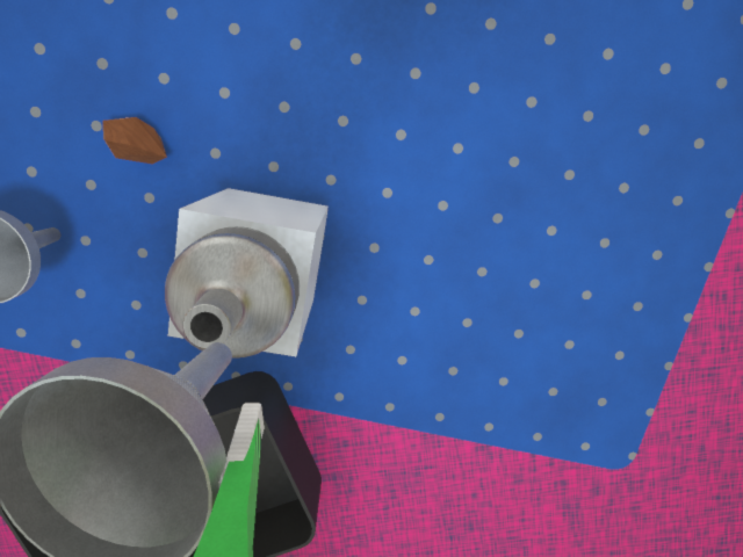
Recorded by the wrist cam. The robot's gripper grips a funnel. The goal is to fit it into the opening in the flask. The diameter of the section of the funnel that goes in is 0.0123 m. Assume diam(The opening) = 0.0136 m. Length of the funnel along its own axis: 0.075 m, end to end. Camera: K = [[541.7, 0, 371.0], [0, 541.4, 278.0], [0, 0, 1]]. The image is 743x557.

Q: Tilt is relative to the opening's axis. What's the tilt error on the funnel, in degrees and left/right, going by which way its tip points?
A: 7° right
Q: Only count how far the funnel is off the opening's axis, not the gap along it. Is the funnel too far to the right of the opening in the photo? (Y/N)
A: Y
